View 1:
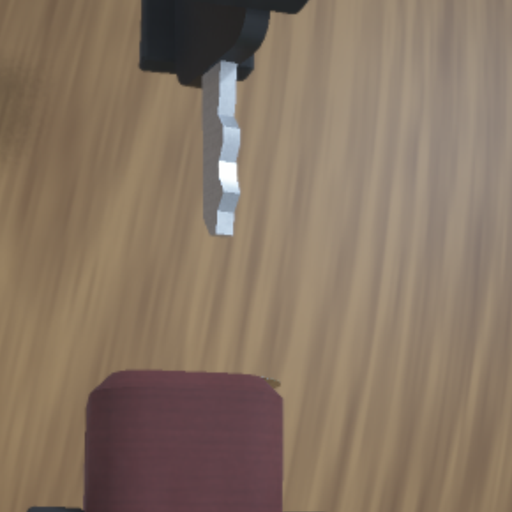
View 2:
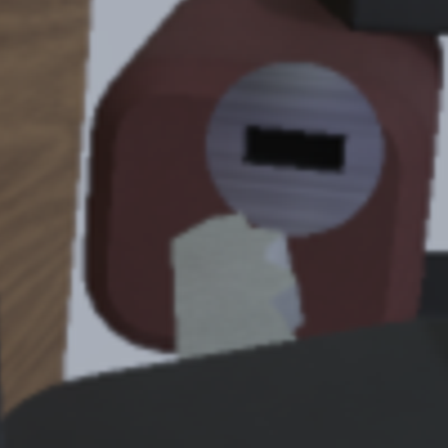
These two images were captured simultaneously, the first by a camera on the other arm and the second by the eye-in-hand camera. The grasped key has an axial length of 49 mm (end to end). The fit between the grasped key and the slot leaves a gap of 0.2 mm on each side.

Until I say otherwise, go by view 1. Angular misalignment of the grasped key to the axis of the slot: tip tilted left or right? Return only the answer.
Left

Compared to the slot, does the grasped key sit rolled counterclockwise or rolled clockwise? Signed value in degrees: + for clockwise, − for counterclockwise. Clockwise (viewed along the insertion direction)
-14

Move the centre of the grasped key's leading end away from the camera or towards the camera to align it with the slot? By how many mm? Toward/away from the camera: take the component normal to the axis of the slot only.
2 mm towards

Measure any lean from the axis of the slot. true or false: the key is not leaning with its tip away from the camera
false

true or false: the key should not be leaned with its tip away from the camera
true

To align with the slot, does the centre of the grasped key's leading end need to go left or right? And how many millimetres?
1 mm right

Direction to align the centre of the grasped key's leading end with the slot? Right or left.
Right

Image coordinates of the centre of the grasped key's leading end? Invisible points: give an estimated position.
[221, 235]

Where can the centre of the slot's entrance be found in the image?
[229, 384]

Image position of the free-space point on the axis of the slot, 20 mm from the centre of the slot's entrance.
[227, 233]

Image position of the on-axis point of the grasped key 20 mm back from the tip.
[220, 95]

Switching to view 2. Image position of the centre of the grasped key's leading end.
[229, 234]

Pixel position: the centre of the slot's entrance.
[294, 149]

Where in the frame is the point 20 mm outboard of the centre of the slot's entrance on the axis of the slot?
[263, 229]

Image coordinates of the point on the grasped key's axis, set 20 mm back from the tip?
[244, 350]

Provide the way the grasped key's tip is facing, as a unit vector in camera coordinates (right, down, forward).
[0.11, -0.24, 0.97]

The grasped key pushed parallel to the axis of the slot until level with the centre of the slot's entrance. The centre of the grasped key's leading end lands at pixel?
[265, 152]

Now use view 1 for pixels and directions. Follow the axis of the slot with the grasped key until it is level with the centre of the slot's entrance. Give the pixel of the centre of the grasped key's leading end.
[223, 386]
